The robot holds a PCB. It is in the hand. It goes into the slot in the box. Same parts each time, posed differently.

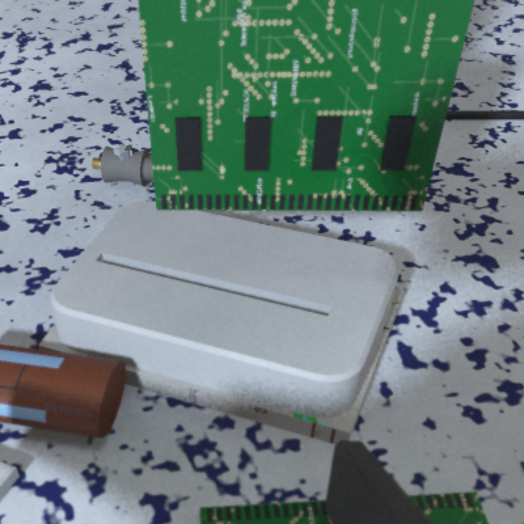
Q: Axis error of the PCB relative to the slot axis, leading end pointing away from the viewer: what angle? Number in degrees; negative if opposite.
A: 0
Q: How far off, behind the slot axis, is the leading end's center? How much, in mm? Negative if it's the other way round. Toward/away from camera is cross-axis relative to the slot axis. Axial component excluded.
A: 2.7

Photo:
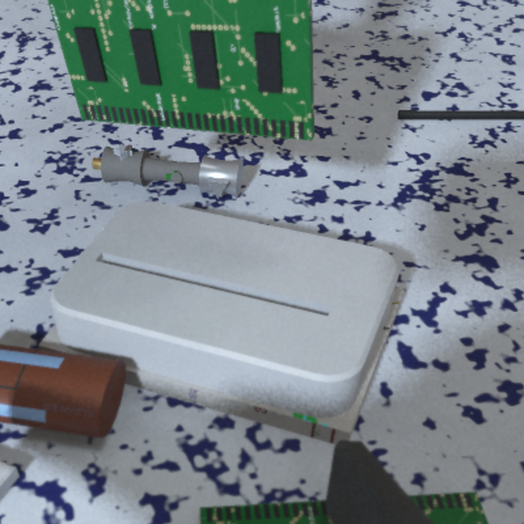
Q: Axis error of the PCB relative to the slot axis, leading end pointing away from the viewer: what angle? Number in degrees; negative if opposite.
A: 1
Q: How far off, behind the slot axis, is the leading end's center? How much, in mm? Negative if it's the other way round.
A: 18.2

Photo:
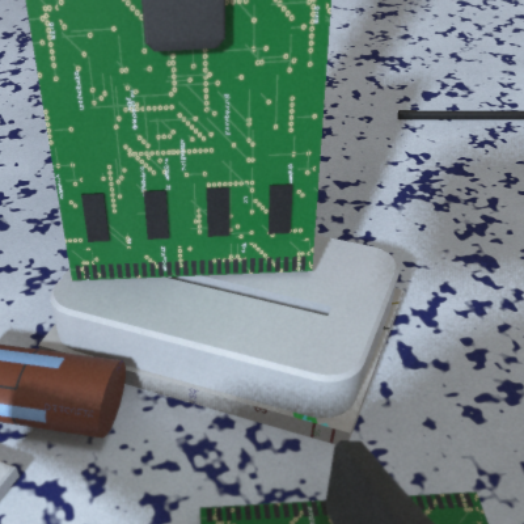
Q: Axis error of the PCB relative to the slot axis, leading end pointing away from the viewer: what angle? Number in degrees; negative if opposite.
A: -12
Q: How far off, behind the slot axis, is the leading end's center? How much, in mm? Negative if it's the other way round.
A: 2.0

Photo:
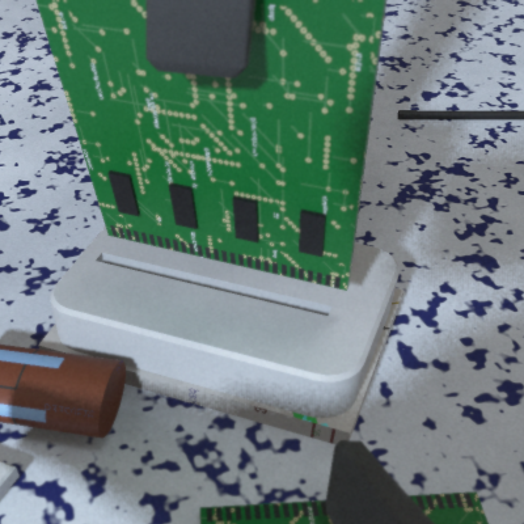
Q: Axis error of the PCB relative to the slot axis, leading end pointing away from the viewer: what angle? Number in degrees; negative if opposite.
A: 13
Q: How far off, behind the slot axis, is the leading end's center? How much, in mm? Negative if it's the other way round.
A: -3.5

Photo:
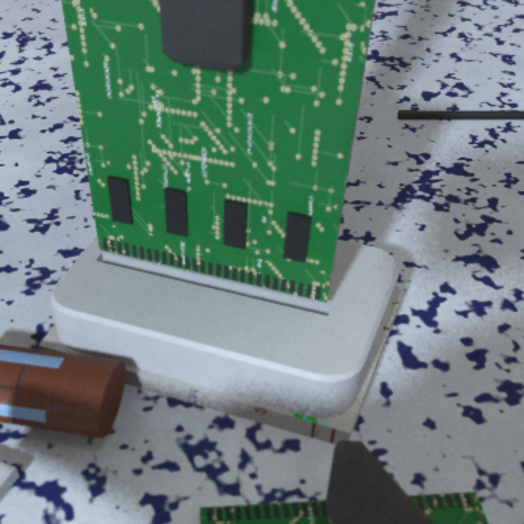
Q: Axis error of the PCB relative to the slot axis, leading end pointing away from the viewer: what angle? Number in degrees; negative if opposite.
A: 0
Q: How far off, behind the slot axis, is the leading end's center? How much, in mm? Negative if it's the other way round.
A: 0.0

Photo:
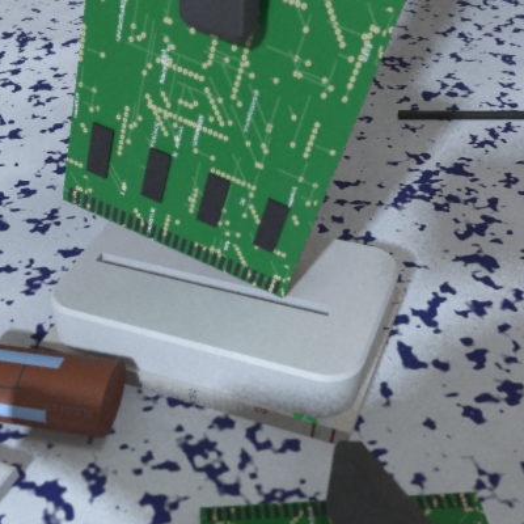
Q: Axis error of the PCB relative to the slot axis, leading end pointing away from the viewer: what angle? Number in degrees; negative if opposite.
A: -3
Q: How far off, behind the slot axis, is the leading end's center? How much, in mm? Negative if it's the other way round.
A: 4.3

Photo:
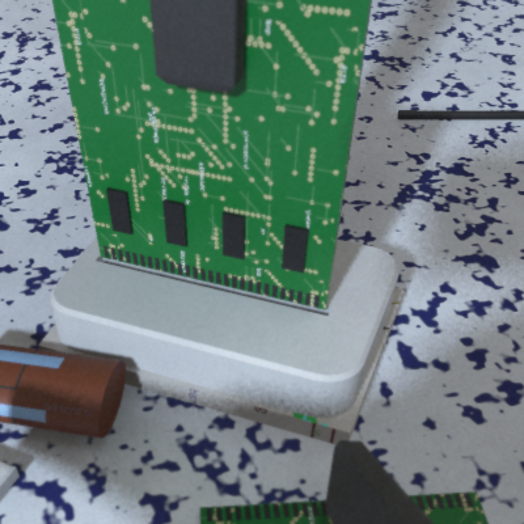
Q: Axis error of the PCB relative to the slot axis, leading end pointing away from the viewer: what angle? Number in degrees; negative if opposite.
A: 3
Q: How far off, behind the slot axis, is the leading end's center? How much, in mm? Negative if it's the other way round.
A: 0.1

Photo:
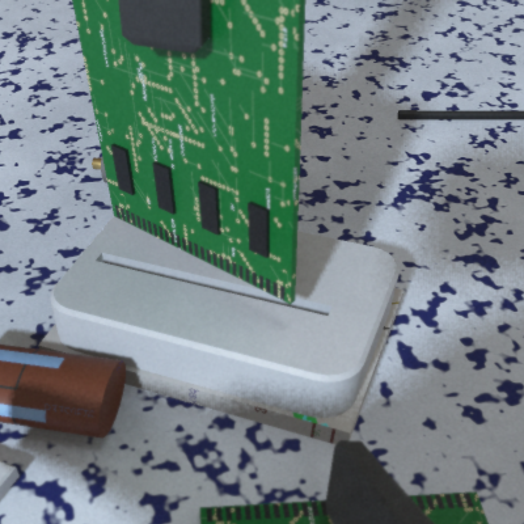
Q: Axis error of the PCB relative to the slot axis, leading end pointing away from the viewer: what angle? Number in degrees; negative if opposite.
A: -1
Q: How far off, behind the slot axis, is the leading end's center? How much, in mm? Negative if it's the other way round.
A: 2.8
